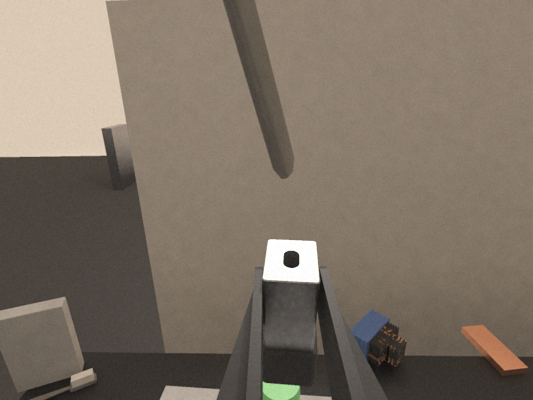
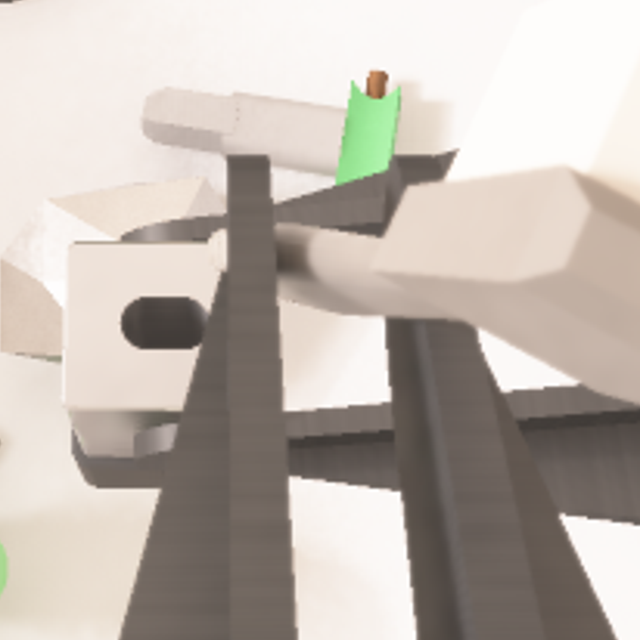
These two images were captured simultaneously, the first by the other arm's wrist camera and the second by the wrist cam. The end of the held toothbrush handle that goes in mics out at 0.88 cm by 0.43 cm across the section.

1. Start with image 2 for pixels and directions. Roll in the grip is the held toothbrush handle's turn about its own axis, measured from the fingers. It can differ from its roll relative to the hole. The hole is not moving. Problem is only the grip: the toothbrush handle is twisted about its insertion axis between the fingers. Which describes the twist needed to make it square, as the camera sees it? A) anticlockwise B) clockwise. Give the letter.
A
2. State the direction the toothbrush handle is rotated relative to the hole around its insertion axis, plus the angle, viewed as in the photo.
clockwise, 27°
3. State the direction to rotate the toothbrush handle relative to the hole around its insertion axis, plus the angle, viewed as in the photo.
counterclockwise, 27°
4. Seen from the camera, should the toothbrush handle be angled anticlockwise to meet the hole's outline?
Yes
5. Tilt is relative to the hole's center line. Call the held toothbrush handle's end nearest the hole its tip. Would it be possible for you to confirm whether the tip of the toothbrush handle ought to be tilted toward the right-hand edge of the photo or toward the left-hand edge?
It ought to be tilted toward the right-hand edge.
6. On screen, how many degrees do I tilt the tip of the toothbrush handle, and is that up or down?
15°, down
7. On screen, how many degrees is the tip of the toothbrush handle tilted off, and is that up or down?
15°, up
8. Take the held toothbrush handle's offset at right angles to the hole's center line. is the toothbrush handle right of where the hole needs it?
yes
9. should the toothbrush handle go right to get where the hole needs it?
no
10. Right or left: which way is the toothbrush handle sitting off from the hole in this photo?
right
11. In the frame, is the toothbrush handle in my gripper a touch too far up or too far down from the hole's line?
down
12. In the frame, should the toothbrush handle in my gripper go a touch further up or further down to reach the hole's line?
up
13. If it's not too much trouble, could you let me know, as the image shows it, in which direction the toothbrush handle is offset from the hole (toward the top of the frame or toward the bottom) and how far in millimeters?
Toward the bottom of the frame, 2 mm
